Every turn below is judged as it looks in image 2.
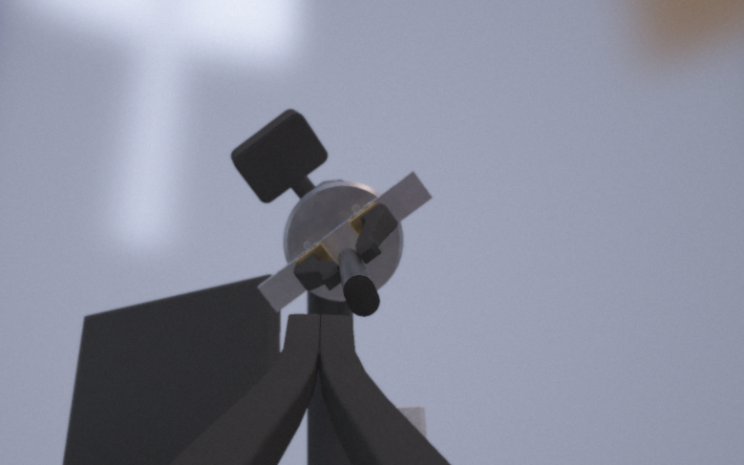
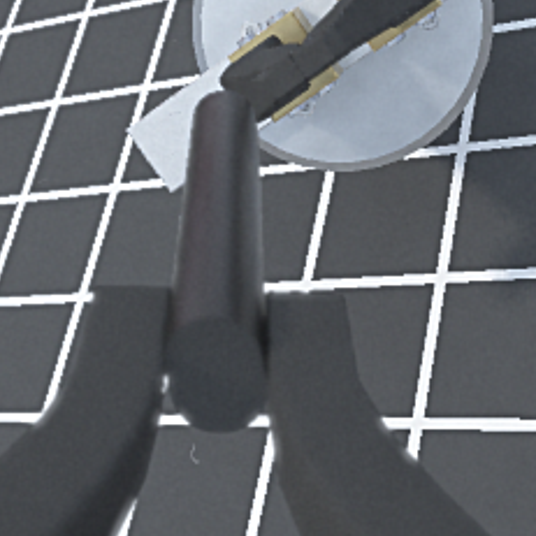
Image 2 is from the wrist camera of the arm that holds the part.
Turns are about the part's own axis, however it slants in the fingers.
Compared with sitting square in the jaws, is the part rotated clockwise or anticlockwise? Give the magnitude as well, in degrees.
13 degrees anticlockwise
